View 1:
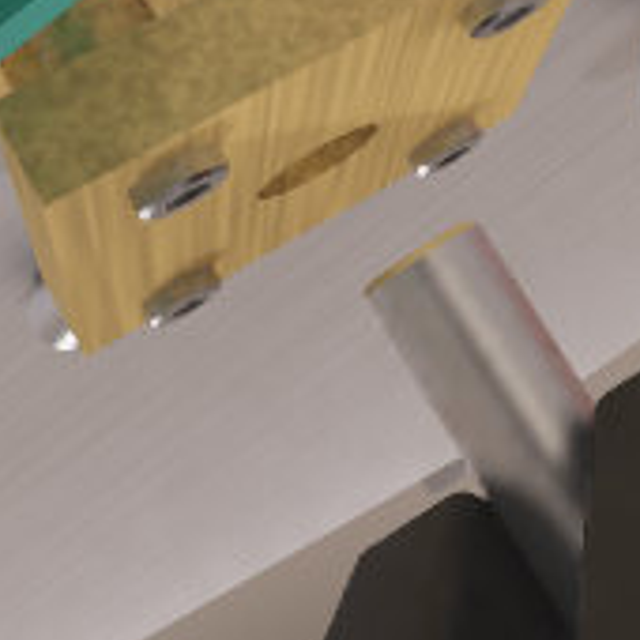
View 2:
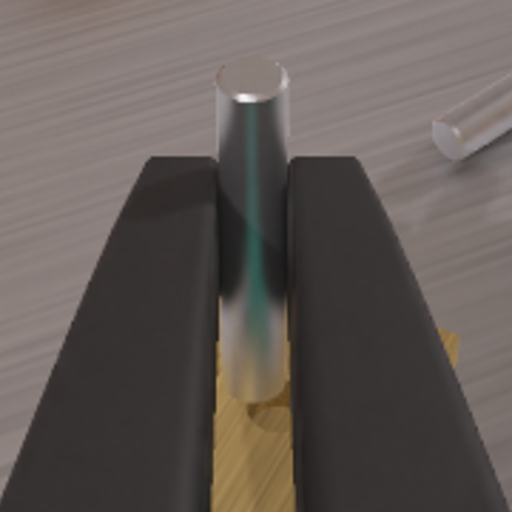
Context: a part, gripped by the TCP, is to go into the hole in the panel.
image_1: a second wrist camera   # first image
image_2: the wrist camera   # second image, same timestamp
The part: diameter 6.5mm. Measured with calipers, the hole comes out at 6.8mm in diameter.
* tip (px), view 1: (416, 252)
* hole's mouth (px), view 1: (318, 161)
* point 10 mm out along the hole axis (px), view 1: (421, 339)
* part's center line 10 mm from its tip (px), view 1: (530, 434)
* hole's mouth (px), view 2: (278, 405)
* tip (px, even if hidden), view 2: (254, 381)
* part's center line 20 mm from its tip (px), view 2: (253, 230)
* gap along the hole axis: 6.7 mm
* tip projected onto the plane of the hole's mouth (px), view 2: (254, 422)
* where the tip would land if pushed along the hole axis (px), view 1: (346, 133)

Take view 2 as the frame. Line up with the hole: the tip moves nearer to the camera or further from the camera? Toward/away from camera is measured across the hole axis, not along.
further

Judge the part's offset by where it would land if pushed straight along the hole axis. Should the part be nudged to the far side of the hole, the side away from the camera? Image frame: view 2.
Yes

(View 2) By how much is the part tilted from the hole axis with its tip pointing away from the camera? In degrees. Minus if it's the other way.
-5

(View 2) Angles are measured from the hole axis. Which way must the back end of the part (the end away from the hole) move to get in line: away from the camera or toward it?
Toward it

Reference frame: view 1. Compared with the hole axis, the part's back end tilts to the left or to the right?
right

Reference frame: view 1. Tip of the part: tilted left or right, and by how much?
Left by 2°
